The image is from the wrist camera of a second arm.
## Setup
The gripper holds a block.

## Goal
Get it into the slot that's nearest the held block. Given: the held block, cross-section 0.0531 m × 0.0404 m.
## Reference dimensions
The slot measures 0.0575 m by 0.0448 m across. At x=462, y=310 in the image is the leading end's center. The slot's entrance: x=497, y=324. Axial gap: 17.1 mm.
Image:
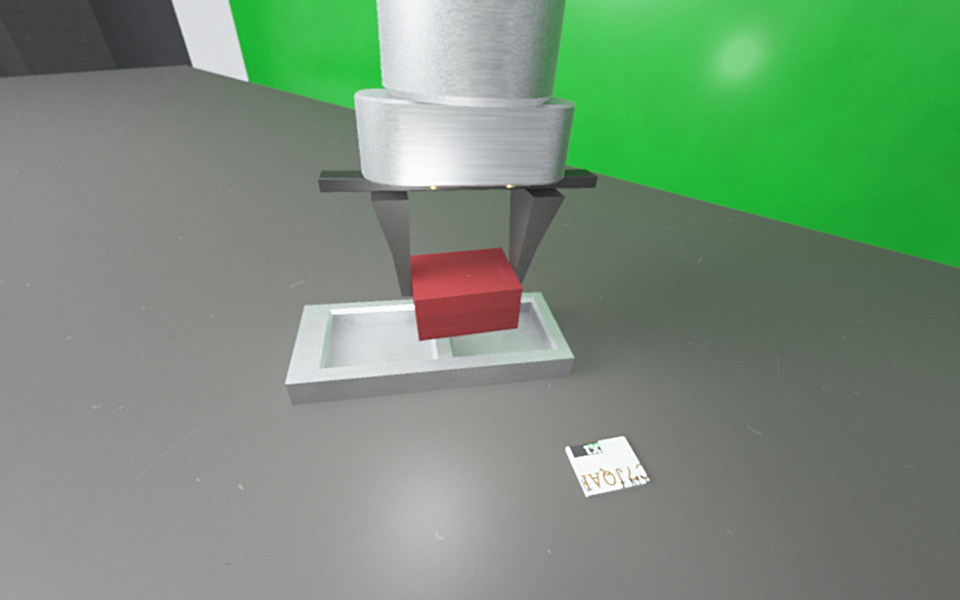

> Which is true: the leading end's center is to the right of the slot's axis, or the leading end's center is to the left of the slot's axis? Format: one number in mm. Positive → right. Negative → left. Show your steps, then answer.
Leading end at x=462, y=310, slot at x=497, y=324
Gap along the axis ≈ 17.1 mm
Pushed straight in, it lands at x=461, y=333
Its miss has a component of 35.1 px left
Scale that way ≈ 1.66 px/mm
Offset = 35.1 / 1.66 = 21.1 mm
So: -21.1
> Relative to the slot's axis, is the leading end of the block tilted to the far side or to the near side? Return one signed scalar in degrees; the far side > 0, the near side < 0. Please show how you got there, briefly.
Leading end at x=462, y=310
20 mm back along its center line: x=462, y=282
If it were straight, that would be at x=464, y=281
The difference has a component of 0.2 px to the near side
At about 1.08 px/mm, that's 0.2 / 1.08 = 0.2 mm
Its back end leans asin(0.2 / 20) = 1° that way, so its leading end points to the far side
So: +1
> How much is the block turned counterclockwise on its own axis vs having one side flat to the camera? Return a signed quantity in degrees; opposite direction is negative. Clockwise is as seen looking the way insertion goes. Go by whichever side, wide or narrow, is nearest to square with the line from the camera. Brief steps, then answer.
Across its leading end, its midline runs from x=415, y=316 to x=507, y=305
Square to the camera, that would run from x=415, y=310 to x=509, y=310
So it's rolled about 11° counterclockwise
So: +11
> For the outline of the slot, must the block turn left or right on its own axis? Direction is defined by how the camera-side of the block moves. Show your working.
Across its leading end, its midline runs from x=415, y=316 to x=507, y=305
Matched to the slot, that would run from x=415, y=315 to x=508, y=306
So it's rolled about 2° right
So: Left
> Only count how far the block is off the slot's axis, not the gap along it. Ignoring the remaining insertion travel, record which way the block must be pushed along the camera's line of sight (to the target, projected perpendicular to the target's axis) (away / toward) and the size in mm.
Away, 11.0 mm
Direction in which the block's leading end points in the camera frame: [-0.03, 0.79, 0.61]
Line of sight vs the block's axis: 50°
